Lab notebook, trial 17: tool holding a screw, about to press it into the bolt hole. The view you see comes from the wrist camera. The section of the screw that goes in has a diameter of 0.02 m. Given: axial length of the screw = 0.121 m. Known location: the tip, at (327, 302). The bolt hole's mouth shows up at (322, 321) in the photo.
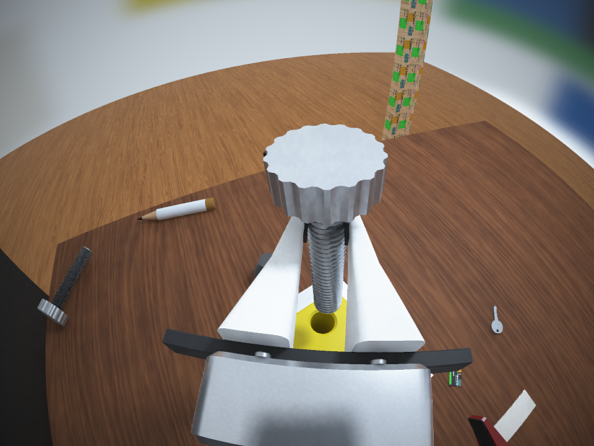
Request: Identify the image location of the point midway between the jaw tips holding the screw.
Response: (327, 205)
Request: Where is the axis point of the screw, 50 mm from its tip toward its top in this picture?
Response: (327, 261)
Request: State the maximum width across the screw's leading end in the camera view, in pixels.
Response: 25 px
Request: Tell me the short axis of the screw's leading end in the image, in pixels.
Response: 22 px
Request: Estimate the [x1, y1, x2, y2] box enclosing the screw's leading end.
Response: [314, 291, 340, 313]
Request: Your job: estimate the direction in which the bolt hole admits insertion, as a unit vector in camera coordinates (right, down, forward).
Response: [0.02, 0.68, 0.74]
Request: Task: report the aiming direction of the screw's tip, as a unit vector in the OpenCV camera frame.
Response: [0.09, 0.69, 0.72]
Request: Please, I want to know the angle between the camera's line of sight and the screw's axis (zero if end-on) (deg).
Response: 28°
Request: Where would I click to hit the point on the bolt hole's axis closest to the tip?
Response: (325, 302)
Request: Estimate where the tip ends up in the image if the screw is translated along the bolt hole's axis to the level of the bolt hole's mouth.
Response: (324, 321)
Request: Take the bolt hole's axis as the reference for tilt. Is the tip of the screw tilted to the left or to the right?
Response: The tip is tilted to the right.
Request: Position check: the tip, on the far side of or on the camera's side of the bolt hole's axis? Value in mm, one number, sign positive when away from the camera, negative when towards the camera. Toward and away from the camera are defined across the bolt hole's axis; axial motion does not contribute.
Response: 0.7
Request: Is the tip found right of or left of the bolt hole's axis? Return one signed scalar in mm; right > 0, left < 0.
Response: 1.1
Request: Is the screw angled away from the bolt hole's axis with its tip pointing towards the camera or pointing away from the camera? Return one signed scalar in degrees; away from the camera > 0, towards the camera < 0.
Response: 0
